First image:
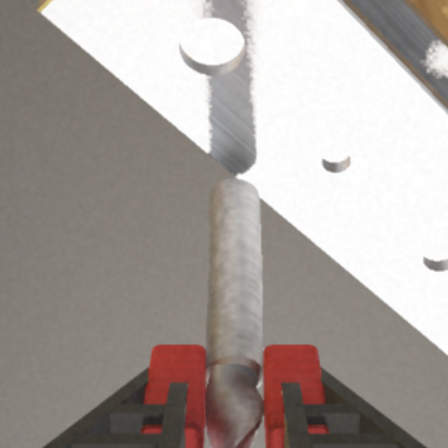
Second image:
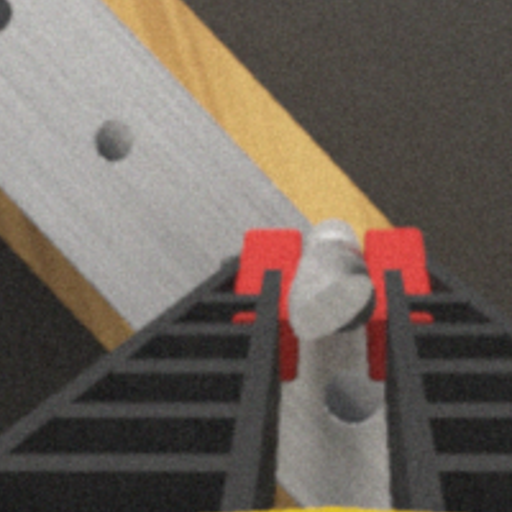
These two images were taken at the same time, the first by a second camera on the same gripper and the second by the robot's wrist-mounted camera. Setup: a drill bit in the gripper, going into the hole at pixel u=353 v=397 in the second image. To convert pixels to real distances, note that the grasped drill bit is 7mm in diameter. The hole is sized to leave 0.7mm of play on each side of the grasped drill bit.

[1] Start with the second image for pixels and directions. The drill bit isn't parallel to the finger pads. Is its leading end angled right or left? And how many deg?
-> 0°

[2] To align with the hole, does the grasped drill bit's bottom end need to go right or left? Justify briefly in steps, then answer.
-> Leading end at [332, 243], hole at [353, 397]
Gap along the axis ≈ 2.8 mm
Pushed straight in, it lands at [332, 243]
Its miss has a component of 20.8 px left
Scale that way ≈ 7.11 px/mm
Offset = 20.8 / 7.11 = 2.9 mm
Final answer: right

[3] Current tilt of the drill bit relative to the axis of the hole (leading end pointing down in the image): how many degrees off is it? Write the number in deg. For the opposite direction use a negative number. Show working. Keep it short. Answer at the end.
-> Leading end at [332, 243]
50 mm back along its center line: [332, 274]
If it were straight, that would be at [334, 255]
The difference has a component of 19.9 px down in the image
At about 10.27 px/mm, that's 19.9 / 10.27 = 1.9 mm
Its rear end leans asin(1.9 / 50) = 2° that way, so its leading end points up in the image
Final answer: -2

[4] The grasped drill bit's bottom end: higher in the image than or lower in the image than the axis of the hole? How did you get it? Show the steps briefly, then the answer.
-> Leading end at [332, 243], hole at [353, 397]
Gap along the axis ≈ 2.8 mm
Pushed straight in, it lands at [332, 243]
Its miss has a component of 154.1 px up in the image
Scale that way ≈ 7.1 px/mm
Offset = 154.1 / 7.1 = 21.7 mm
Final answer: higher

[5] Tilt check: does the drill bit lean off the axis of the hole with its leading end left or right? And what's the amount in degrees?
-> 0°

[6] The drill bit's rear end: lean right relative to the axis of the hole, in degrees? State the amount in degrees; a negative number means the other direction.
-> 0
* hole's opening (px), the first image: [211, 47]
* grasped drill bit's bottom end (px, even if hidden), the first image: [234, 195]
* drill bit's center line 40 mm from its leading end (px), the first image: [234, 412]
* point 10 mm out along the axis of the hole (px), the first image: [210, 94]
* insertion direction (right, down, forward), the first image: [0.00, -0.74, 0.68]
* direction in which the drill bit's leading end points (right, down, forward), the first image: [0.00, -0.71, 0.70]
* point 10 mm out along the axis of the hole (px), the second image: [355, 408]
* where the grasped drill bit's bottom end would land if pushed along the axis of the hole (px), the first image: [234, 182]

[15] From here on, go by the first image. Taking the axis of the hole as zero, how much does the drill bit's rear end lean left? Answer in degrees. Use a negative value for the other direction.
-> 0
